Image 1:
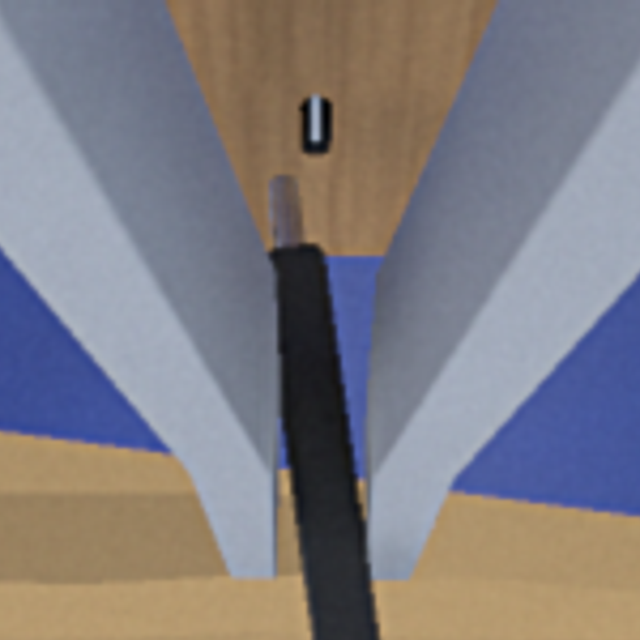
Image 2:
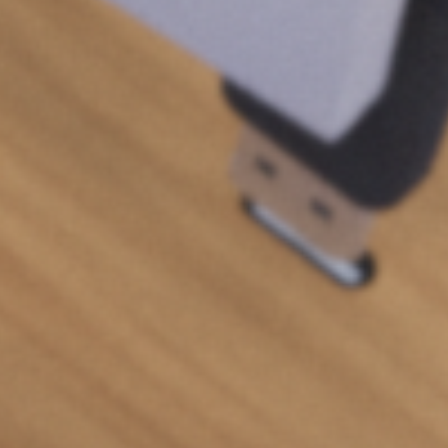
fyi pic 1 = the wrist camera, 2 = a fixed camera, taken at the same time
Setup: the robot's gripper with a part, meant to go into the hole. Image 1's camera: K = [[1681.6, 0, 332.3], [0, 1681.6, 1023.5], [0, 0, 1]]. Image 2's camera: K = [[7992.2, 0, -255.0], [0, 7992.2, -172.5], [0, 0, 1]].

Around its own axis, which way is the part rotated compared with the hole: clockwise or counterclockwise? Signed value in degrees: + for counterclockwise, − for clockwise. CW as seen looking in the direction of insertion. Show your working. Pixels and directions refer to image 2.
Across its tip, its midline runs from [232, 165] to [357, 259]
Matched to the hole, that would run from [232, 165] to [357, 259]
So it's rolled about 0°
So: 0
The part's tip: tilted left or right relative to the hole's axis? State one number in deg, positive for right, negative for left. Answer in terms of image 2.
-3
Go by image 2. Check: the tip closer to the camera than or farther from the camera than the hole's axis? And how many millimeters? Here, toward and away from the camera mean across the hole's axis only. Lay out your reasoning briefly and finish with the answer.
Image 2: tip at [294, 212], hole at [308, 233]
Image 1: tip at [283, 200], hole at [315, 127]
Let g be the gap along the axis, d the offset away from image 2's camera, and s the offset to the right in image 2
s ≈ -1.0 mm
In image 2 it looks 0.9 mm out along the axis: 0.51 g + 0.86 d = 0.9
In image 1 it looks 5.5 mm out along the axis: 0.85 g - 0.23 d + 0.48 s = 5.5
Solving: g = 6.3 mm, d = -2.7 mm
So: 2.7 mm closer
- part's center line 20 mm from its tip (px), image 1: [314, 423]
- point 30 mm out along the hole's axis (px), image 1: [320, 464]
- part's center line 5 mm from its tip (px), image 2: [315, 155]
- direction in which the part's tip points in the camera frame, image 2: [-0.15, 0.61, 0.78]
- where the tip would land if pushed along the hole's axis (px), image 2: [279, 273]
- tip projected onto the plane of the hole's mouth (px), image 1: [282, 129]
